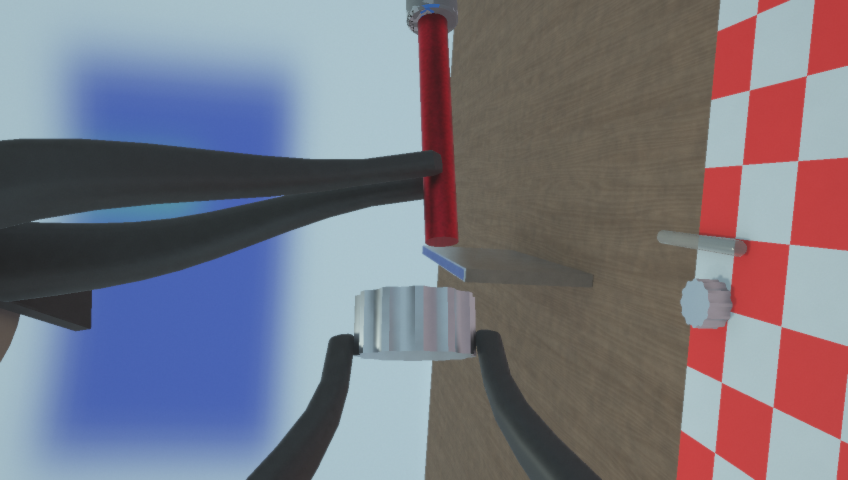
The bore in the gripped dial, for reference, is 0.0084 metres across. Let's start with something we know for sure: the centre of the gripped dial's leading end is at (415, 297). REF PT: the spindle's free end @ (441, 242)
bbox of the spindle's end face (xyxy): [425, 236, 458, 247]
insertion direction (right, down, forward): [-0.03, -0.95, 0.31]
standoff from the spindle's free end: 11 mm
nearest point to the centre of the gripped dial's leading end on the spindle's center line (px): (443, 286)
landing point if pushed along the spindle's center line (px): (414, 255)

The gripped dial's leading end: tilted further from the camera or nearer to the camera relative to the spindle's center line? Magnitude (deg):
2 deg nearer

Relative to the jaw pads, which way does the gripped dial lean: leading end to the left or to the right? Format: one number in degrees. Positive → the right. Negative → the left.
2

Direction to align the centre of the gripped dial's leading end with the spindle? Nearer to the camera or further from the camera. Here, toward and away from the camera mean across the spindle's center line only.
nearer
